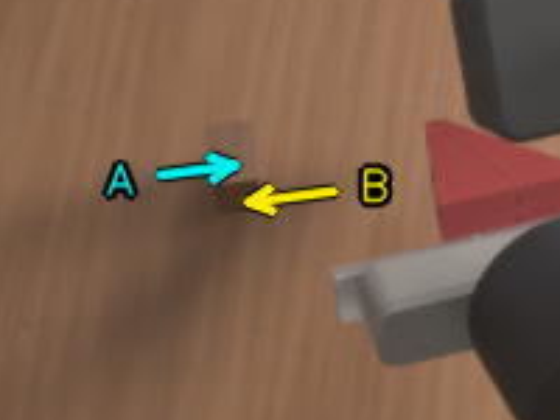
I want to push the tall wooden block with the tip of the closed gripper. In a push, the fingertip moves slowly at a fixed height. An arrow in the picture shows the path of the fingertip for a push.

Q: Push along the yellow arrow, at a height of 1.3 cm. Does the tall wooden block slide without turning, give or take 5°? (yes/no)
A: no
